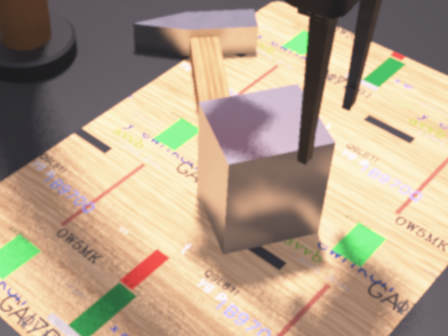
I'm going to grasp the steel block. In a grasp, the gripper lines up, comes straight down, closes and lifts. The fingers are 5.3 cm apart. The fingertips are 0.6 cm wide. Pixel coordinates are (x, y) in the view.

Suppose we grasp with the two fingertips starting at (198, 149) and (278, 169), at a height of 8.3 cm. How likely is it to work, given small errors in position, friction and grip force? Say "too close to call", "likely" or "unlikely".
unlikely
